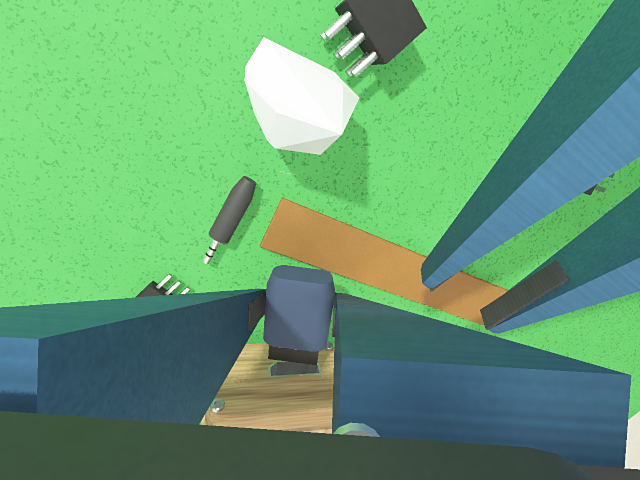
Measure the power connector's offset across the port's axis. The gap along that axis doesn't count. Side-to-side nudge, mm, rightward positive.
1.0 mm
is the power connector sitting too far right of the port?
no
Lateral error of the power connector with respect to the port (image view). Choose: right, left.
Left
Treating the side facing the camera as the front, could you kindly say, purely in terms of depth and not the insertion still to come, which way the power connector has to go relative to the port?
Toward the back
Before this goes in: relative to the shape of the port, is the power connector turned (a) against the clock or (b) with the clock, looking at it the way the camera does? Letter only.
b
